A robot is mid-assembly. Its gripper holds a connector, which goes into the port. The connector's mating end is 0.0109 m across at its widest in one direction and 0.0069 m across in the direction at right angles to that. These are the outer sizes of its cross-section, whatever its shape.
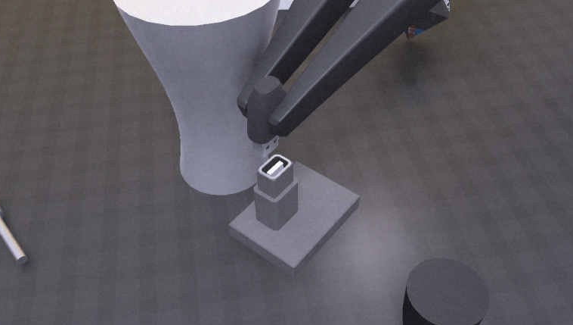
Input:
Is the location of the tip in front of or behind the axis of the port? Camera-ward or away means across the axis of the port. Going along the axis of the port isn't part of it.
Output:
behind
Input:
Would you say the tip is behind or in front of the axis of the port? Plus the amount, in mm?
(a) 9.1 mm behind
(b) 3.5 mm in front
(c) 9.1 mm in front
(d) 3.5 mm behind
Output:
d
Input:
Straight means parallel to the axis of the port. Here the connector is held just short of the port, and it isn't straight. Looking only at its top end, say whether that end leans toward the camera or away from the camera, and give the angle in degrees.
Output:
Toward the camera, 5°
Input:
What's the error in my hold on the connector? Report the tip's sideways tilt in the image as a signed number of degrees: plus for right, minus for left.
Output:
-4°
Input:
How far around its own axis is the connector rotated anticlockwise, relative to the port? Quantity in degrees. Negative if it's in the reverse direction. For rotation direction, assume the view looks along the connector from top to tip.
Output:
-1
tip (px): [264, 148]
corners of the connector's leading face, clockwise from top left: [250, 151], [267, 137], [279, 145], [262, 159]
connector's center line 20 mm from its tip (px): [266, 115]
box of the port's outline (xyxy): [260, 155, 289, 177]
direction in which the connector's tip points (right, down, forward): [-0.04, 0.62, 0.78]
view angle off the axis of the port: 44°
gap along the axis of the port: 8.0 mm
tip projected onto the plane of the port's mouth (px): [265, 161]
